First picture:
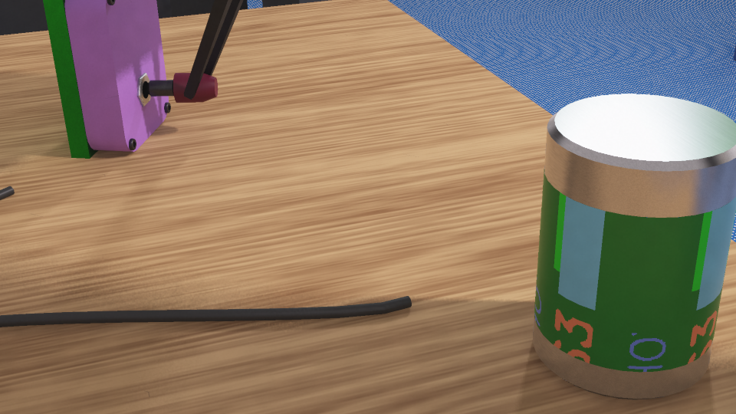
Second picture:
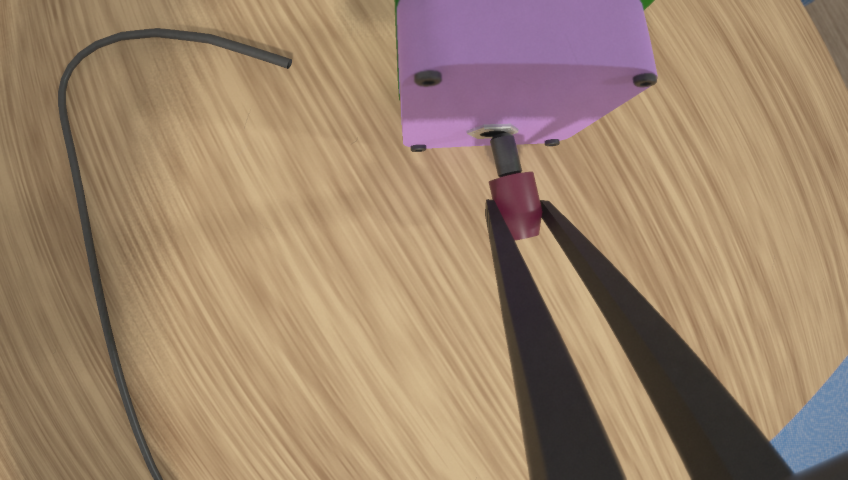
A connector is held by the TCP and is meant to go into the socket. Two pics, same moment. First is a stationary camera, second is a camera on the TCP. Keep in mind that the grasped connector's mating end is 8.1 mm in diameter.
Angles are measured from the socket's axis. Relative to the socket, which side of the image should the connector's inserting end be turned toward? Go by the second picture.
Right
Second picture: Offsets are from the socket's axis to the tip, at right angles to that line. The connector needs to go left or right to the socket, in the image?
Left
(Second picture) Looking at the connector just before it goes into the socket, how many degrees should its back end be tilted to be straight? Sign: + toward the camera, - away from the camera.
+2°
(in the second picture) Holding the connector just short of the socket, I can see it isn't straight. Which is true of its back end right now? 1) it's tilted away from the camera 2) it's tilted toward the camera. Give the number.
1
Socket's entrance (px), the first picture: x=145, y=89
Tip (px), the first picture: x=148, y=88
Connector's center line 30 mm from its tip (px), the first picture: x=208, y=87
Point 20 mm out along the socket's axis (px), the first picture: x=184, y=91
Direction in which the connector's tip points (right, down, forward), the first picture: [-1.00, 0.02, 0.02]
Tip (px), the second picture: x=501, y=135
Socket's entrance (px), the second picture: x=493, y=133
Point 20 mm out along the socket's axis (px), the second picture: x=498, y=194
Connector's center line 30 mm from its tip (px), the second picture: x=521, y=225
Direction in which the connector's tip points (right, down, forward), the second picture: [-0.21, -0.98, -0.01]
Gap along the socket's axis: 1 mm
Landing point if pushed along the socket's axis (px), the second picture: x=500, y=133
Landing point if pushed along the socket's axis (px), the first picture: x=147, y=88
